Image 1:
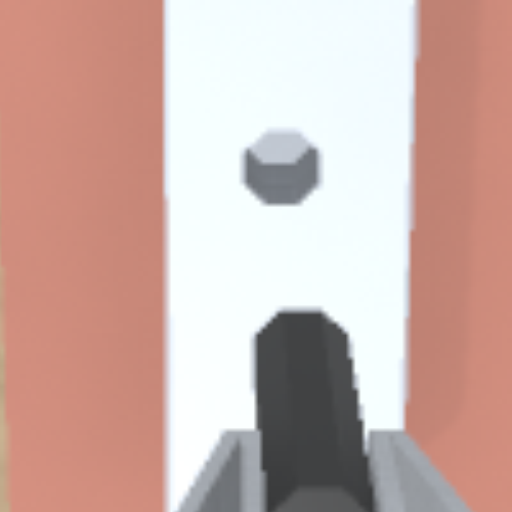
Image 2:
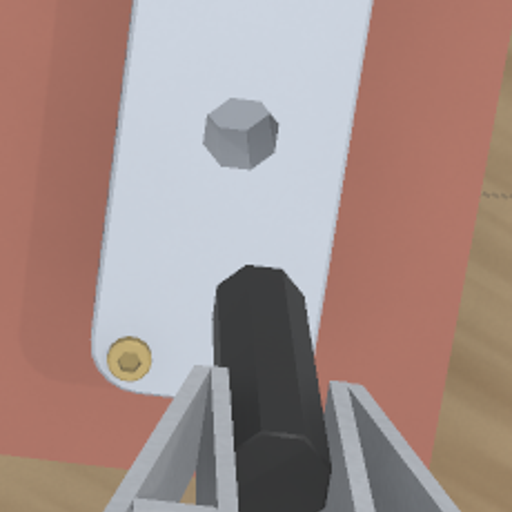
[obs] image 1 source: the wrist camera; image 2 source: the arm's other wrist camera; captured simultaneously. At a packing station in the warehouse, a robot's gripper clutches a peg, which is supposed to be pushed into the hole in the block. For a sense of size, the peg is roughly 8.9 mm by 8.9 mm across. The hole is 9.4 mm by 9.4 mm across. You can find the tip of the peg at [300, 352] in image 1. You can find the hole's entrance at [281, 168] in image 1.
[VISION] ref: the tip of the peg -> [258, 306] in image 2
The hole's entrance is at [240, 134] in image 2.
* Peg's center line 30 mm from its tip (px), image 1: [315, 492]
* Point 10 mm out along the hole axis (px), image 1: [284, 194]
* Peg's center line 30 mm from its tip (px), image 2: [271, 439]
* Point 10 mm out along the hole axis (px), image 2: [243, 158]
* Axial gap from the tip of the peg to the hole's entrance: 58 mm
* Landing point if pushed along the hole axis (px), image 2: [240, 134]
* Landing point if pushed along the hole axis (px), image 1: [282, 168]
